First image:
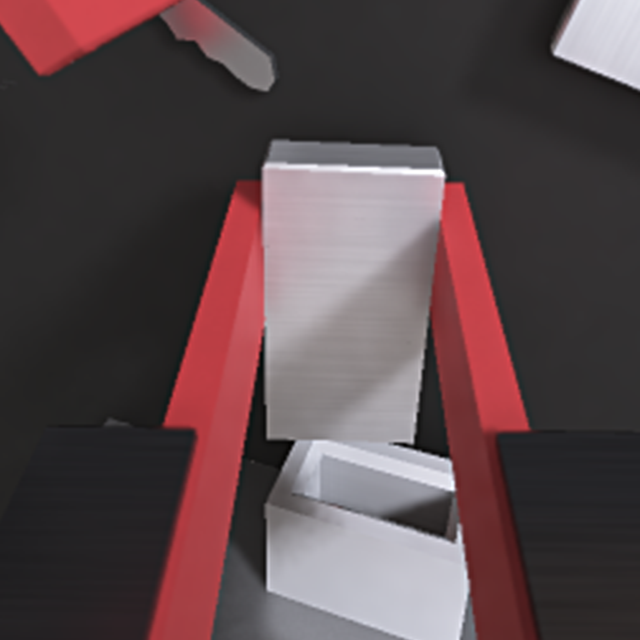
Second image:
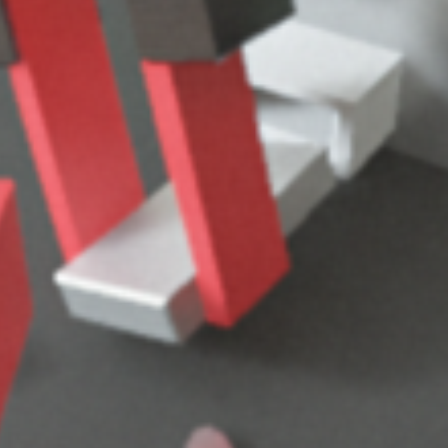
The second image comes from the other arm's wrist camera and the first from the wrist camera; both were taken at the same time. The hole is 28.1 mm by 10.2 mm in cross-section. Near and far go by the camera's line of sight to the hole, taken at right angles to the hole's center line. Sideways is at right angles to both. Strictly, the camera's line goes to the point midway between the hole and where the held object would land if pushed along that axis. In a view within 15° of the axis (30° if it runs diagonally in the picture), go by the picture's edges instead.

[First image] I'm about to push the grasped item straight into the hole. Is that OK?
No. Twist the grasped item 17° clockwise, as seen from its tail end. Move the grasped item 8 mm to the right and 3 mm toward the viewer. Then guide it straight in.
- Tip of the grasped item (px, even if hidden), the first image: x=340, y=423
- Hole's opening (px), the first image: x=379, y=486
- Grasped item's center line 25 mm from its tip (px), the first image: x=345, y=320
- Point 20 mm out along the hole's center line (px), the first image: x=386, y=409
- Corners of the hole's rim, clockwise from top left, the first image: x=321, y=446, x=455, y=484, x=446, y=530, x=303, y=487
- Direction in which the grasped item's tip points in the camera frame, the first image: [-0.05, 0.90, 0.43]
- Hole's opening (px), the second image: x=276, y=116
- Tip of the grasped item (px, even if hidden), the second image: x=281, y=158
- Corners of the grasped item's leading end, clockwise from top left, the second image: x=229, y=138, x=327, y=145, x=335, y=179, x=238, y=170
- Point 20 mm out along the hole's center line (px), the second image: x=229, y=158
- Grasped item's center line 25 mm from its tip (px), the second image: x=216, y=217
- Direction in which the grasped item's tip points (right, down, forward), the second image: [0.53, -0.46, 0.71]
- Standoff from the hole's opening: 13 mm
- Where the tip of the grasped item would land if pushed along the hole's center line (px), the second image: x=309, y=131
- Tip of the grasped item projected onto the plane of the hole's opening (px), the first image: x=338, y=469

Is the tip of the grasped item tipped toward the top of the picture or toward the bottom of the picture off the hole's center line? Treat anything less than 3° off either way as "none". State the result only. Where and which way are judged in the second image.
none

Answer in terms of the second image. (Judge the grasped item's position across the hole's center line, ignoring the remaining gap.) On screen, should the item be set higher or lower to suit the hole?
higher

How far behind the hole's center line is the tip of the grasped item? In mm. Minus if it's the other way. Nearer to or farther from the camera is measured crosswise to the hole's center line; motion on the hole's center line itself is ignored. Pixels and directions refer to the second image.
-5
